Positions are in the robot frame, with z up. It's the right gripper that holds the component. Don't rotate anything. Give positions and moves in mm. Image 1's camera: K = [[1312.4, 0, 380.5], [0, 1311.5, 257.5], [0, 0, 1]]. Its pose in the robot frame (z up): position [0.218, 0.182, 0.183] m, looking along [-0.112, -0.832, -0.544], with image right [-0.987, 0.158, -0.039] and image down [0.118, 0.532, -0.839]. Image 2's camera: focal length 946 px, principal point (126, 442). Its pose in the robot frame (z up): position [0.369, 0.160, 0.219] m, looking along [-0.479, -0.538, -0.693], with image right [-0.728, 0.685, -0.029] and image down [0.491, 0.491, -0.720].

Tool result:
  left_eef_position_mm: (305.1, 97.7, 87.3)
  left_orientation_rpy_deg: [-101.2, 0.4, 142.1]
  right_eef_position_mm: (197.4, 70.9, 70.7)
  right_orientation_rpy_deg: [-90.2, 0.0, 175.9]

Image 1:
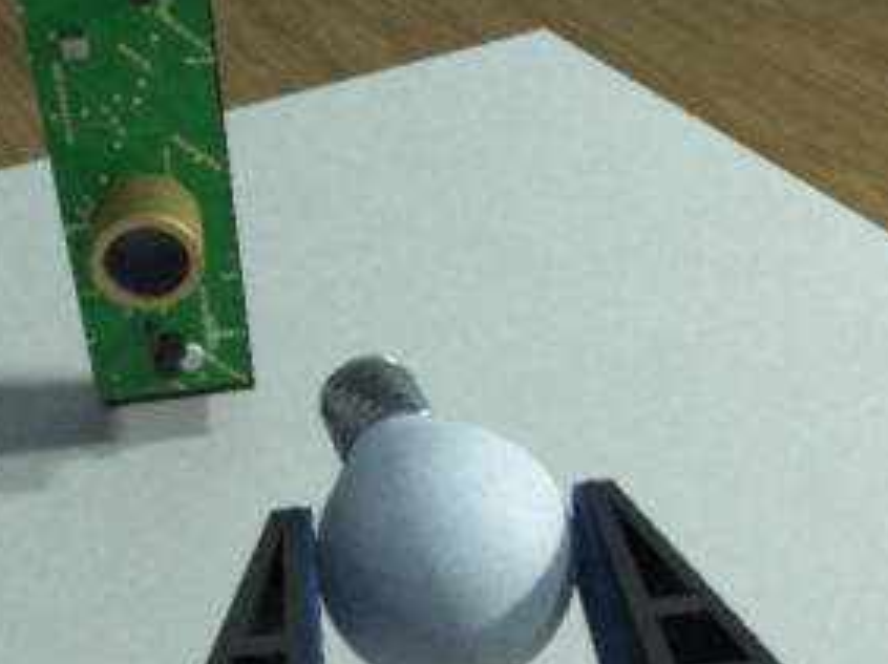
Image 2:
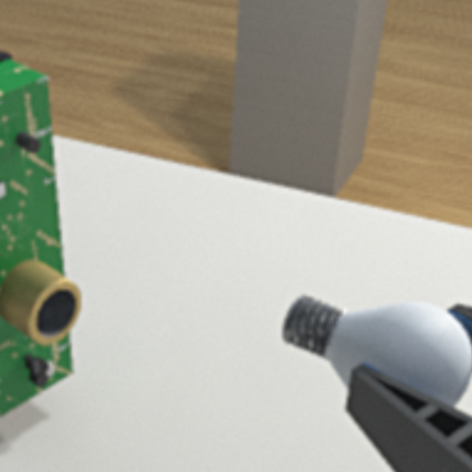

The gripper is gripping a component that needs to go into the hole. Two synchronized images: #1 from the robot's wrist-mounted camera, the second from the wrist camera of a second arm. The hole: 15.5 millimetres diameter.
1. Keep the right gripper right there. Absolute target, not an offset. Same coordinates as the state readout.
(197.4, 70.9, 70.7)
